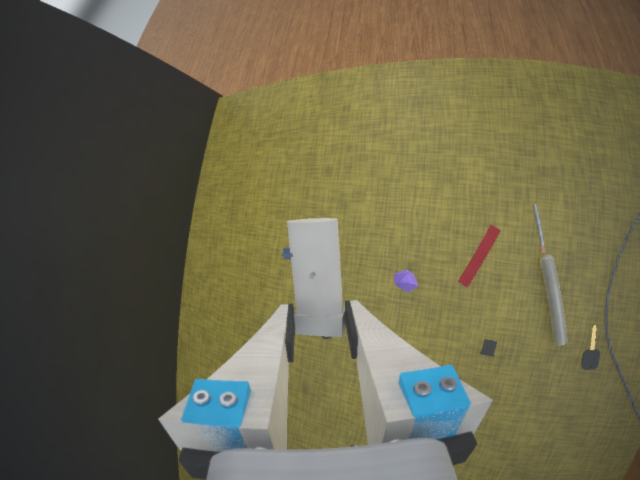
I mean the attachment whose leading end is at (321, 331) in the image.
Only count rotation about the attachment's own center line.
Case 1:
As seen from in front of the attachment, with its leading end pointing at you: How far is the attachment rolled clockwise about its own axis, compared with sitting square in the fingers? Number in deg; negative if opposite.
-15
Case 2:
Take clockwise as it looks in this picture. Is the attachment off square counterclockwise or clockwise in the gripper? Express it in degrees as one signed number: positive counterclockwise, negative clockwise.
-15
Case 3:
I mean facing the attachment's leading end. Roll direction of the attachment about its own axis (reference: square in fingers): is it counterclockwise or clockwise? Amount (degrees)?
Counterclockwise, 15°
